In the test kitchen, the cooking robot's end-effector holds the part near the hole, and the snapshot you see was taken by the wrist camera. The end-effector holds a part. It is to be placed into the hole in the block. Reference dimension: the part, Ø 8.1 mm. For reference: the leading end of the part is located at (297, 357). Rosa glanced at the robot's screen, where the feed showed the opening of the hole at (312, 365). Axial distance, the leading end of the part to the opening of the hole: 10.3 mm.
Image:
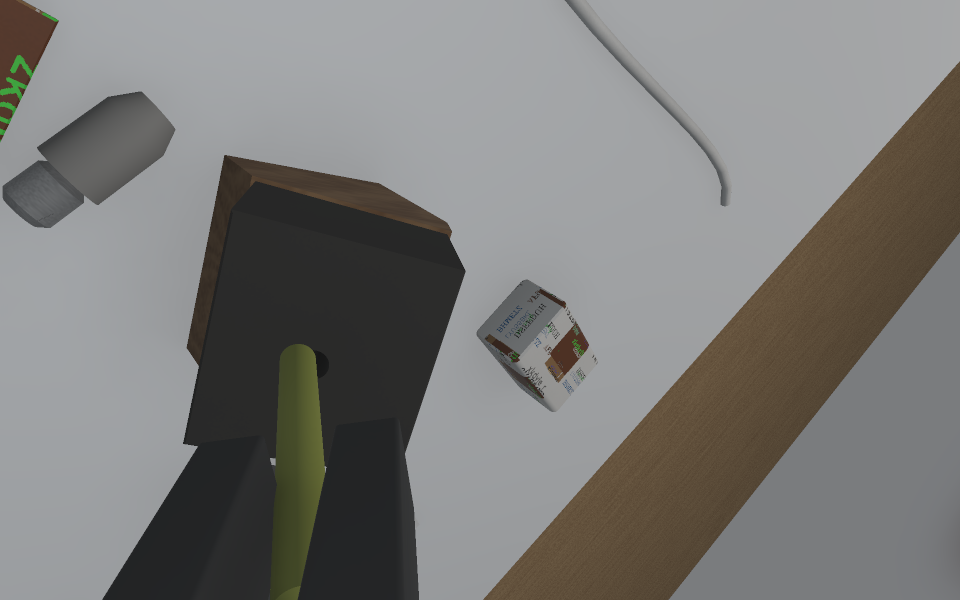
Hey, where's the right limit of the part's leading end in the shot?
(310, 359)
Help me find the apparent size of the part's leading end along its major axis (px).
26 px
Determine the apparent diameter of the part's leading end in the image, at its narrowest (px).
23 px
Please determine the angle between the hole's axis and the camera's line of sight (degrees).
27°
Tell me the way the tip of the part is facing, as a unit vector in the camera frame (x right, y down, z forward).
[-0.28, -0.34, 0.90]
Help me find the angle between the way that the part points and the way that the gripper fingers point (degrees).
11°
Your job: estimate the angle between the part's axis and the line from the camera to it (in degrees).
25°
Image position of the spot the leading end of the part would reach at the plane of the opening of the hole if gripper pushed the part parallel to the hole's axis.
(301, 339)
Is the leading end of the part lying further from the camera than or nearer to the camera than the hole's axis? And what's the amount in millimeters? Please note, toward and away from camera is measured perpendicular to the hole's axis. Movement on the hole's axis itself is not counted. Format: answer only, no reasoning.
nearer, 7 mm
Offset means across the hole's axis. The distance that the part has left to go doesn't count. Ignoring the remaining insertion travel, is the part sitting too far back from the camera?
No.
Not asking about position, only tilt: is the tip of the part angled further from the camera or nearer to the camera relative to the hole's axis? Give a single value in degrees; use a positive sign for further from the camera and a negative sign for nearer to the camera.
+2
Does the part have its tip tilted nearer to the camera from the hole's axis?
no
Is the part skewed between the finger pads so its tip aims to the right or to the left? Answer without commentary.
left
